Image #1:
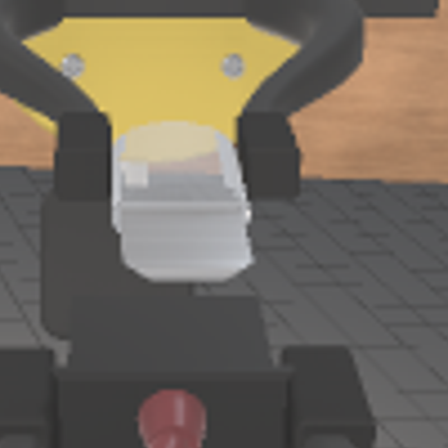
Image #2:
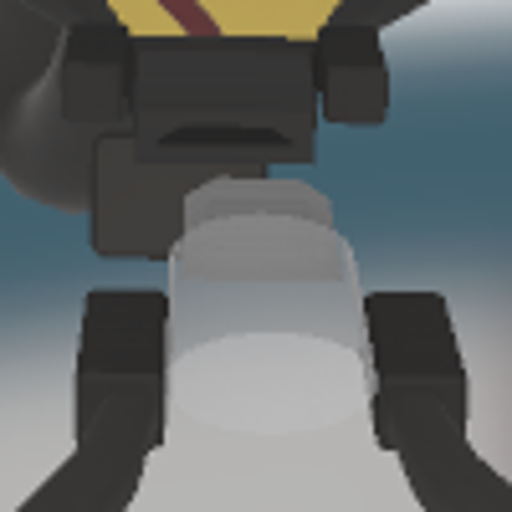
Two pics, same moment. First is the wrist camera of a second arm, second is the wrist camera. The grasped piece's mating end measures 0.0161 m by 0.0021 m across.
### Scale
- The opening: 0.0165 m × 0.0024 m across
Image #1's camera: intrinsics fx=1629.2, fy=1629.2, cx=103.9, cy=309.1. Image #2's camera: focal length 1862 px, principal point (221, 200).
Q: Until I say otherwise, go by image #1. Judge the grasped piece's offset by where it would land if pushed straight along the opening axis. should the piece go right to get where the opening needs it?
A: no
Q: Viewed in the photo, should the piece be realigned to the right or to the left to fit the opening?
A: Left
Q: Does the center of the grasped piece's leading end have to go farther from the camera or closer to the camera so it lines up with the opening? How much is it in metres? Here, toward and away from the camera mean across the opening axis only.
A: farther, 0.0007 m
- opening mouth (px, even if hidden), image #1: (164, 324)
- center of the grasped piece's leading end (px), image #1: (188, 273)
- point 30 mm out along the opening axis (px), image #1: (156, 232)
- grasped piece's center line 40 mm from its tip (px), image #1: (175, 169)
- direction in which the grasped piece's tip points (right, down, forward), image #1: [0.00, 0.40, -0.92]
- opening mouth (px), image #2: (225, 136)
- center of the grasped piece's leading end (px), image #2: (256, 185)
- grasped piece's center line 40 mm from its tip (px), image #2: (268, 345)
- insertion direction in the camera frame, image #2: [-0.01, -0.37, 0.93]
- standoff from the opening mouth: 0.0132 m
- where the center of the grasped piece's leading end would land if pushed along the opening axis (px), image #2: (253, 144)
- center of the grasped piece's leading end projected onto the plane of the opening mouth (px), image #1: (193, 316)
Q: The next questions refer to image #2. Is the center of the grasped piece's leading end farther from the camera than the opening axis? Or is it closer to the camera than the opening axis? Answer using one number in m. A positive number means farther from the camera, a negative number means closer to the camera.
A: 0.0013
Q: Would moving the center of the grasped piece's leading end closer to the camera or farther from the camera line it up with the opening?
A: closer
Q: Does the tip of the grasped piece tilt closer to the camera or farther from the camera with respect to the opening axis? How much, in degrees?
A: 0°
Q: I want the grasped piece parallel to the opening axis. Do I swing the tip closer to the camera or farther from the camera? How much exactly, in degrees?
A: 0°
